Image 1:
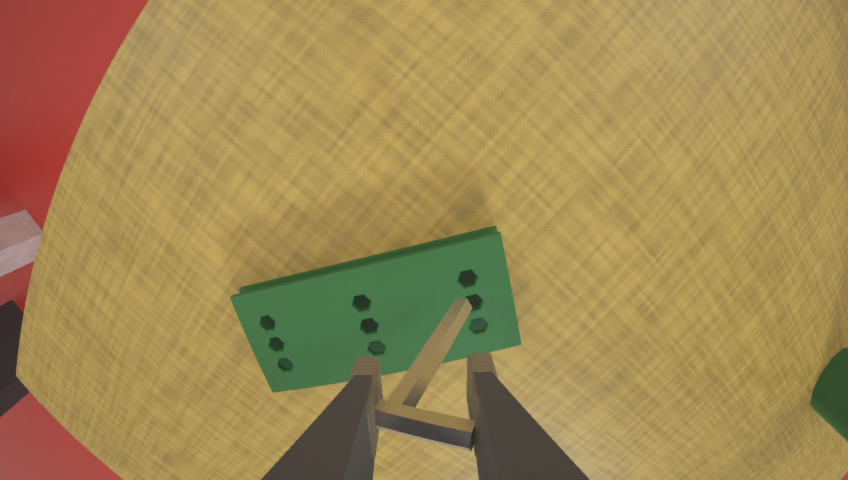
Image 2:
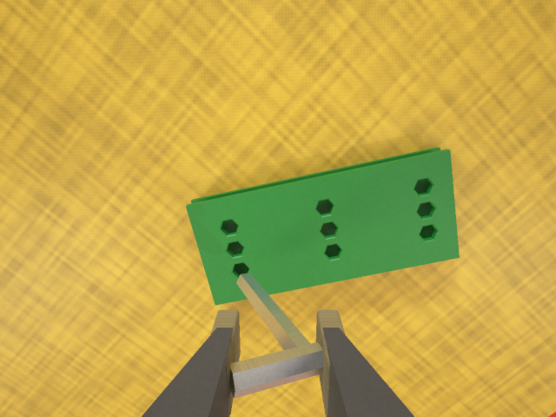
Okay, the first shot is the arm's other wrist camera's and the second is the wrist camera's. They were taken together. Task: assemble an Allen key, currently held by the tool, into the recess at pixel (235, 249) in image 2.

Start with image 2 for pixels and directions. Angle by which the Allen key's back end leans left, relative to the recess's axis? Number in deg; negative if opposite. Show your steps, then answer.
Tip at (245, 280)
50 mm back along its center line: (284, 331)
If it were straight, that would be at (232, 347)
The difference has a component of 47.4 px right
At about 2.83 px/mm, that's 47.4 / 2.83 = 16.7 mm
Its back end leans asin(16.7 / 50) = 20° that way, so its tip points left
Answer: -20

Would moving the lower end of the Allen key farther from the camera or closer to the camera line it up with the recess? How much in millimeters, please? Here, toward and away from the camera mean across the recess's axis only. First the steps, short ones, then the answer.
Image 2: tip at (245, 280), recess at (235, 249)
Image 1: tip at (462, 305), recess at (473, 303)
Let g be the gap along the axis, d the offset away from image 2's camera, and s the offset to the right in image 2
s ≈ 8.7 mm
In image 2 it looks 12.9 mm out along the axis: 0.39 g + 0.92 d - 0.05 s = 12.9
In image 1 it looks -0.2 mm out along the axis: 0.43 g - 0.79 d - 0.43 s = -0.2
Solving: g = 19.6 mm, d = 6.2 mm
Answer: 6.2 mm closer

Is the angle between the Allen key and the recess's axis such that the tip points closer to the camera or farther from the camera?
farther

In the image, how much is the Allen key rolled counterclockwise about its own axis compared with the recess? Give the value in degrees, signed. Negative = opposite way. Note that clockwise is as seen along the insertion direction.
-12

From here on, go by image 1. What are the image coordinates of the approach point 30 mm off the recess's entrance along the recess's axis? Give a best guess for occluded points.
(481, 333)

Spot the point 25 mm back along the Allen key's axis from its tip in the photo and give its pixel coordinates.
(442, 338)

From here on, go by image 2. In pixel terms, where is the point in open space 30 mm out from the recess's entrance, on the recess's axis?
(227, 275)

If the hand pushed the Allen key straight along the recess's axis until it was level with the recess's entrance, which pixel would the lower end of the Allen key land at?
(248, 263)

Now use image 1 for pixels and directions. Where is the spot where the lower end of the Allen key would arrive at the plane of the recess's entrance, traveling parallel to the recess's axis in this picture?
(458, 287)
